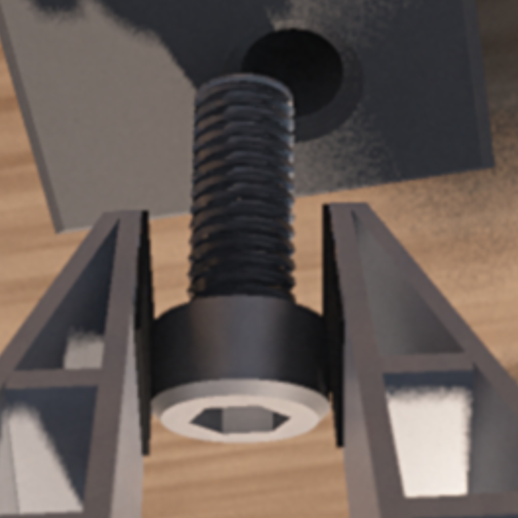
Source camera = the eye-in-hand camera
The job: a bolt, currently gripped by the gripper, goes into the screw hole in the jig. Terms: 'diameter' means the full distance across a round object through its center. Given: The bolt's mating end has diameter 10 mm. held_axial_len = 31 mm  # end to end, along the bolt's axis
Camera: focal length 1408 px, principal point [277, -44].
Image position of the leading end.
[243, 96]
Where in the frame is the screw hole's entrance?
[292, 82]
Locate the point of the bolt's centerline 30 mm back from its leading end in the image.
[240, 403]
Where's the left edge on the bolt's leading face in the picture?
[194, 97]
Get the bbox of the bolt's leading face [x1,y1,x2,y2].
[194, 72, 292, 119]
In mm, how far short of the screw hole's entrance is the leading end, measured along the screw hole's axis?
2.4 mm
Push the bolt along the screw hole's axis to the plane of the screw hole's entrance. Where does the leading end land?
[243, 83]
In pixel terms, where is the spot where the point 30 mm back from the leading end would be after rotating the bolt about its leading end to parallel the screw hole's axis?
[245, 294]
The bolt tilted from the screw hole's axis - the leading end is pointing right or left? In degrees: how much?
right, 2 degrees
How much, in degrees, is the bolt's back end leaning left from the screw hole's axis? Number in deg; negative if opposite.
2
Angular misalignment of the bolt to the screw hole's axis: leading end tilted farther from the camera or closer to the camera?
closer
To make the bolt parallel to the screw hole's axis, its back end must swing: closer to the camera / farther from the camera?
closer
